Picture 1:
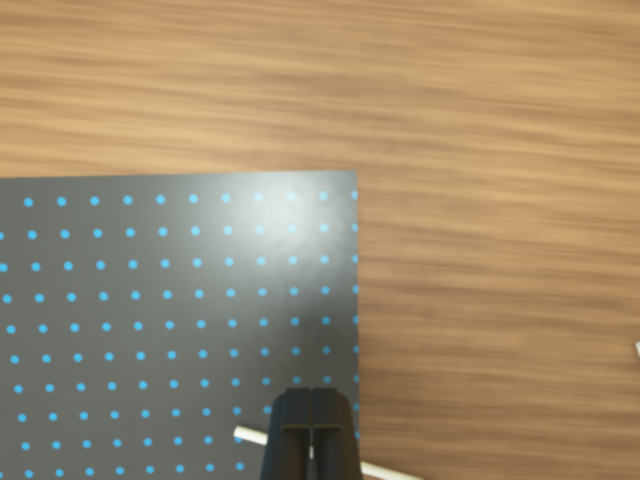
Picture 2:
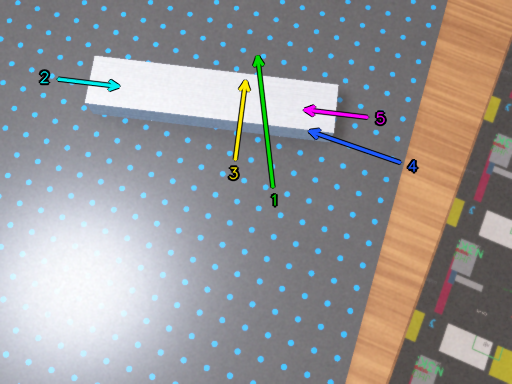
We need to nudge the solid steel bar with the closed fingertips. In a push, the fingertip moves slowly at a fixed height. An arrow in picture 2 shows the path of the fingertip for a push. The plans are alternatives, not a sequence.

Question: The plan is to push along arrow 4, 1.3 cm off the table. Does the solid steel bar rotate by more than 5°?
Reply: No

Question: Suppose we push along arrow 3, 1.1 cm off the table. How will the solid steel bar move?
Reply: It slides, and turns counterclockwise by about 30° (seen from above).

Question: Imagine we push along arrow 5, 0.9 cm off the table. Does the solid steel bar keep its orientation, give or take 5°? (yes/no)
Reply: yes

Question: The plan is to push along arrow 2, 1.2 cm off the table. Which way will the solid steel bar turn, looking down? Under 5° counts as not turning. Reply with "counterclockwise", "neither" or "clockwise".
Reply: neither
